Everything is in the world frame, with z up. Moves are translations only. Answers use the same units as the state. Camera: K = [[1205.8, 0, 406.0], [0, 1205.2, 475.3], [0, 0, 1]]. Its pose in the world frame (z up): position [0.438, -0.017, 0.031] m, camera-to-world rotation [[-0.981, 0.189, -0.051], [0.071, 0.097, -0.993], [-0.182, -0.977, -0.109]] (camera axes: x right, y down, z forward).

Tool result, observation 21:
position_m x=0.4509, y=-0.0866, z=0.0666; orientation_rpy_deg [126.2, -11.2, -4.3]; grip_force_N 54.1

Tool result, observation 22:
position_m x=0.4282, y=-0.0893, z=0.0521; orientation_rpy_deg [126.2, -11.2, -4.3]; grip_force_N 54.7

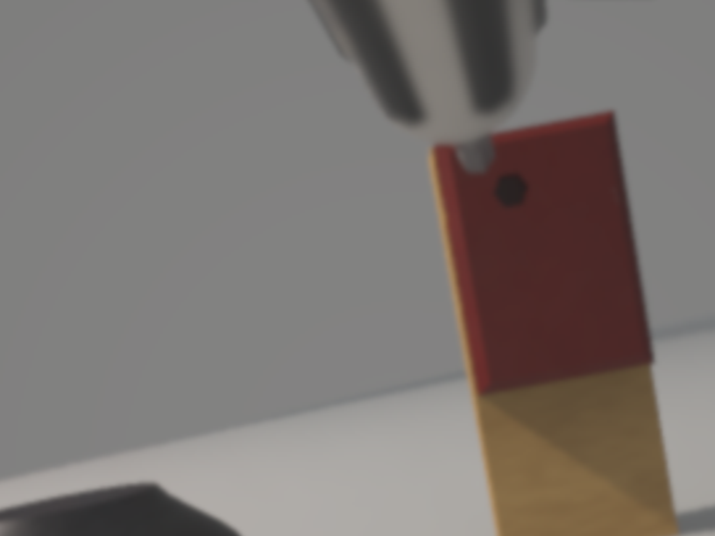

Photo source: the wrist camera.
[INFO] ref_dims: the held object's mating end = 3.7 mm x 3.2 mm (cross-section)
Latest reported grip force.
54.7 N

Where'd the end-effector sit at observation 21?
x=0.4509, y=-0.0866, z=0.0666

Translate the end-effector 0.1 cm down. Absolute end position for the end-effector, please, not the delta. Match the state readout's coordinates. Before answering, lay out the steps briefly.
Now at x=0.4282, y=-0.0893, z=0.0521
Move by x=0.0000, y=0.0000, z=-0.0010
x: 0.4282 + 0.0000 = 0.4282
y: -0.0893 + 0.0000 = -0.0893
z: 0.0521 - 0.0010 = 0.0511
=> x=0.4282, y=-0.0893, z=0.0511

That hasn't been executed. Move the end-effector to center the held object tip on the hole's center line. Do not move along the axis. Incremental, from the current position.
x=-0.0050, y=0.0004, z=-0.0019
